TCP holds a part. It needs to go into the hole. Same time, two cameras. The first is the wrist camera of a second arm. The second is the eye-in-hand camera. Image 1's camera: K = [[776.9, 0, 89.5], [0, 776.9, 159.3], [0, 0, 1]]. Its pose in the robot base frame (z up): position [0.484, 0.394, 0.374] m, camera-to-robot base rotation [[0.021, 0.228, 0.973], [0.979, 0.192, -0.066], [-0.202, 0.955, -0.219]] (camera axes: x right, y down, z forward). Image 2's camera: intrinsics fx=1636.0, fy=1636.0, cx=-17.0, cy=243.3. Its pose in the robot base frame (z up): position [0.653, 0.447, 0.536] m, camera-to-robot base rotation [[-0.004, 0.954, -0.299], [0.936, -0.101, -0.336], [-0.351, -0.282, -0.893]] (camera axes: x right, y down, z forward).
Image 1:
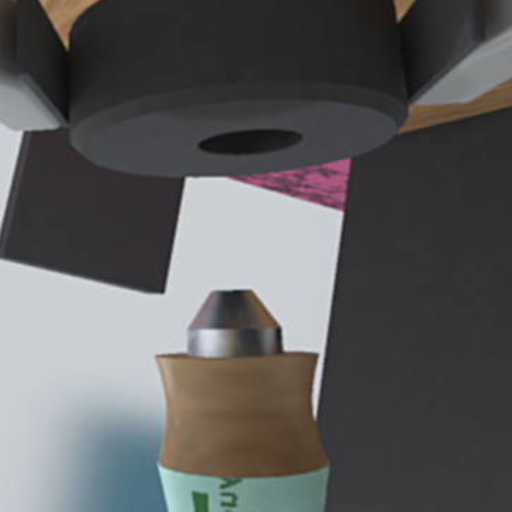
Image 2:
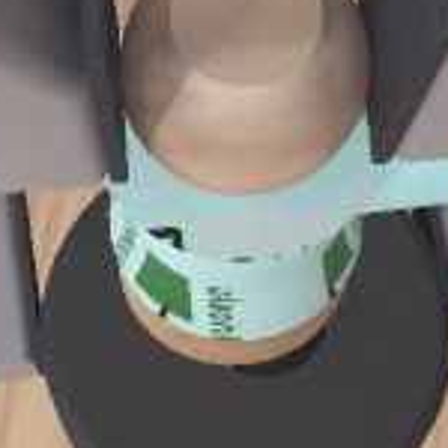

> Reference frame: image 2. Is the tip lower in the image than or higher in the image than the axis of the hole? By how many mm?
2.0 mm lower

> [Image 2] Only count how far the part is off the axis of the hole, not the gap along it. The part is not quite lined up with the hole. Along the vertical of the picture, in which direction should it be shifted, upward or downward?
Upward

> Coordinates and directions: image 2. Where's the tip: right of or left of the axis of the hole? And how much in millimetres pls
4.2 mm left

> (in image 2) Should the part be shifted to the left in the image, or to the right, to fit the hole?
It should be shifted to the right.

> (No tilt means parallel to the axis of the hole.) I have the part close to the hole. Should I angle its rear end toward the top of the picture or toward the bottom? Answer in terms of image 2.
Top

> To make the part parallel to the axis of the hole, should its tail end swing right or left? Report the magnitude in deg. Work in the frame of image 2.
0°
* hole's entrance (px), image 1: [250, 143]
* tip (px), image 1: [231, 290]
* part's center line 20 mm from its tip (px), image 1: [239, 429]
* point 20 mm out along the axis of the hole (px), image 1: [260, 273]
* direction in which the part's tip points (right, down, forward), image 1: [-0.02, -0.98, 0.19]
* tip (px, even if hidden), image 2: [231, 279]
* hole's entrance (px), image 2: [262, 311]
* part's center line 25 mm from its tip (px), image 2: [235, 216]
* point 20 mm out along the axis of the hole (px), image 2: [267, 265]
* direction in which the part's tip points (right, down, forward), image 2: [0.13, 0.26, 0.96]
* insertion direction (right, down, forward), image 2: [0.13, 0.30, 0.95]
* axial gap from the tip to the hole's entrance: 22.1 mm
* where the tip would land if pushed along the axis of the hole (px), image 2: [229, 328]
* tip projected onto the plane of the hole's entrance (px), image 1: [222, 147]

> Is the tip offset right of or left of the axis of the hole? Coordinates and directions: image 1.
left

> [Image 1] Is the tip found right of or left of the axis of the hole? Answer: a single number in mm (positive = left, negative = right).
4.4

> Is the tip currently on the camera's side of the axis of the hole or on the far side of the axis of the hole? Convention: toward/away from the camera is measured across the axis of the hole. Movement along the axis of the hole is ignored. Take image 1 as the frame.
far side
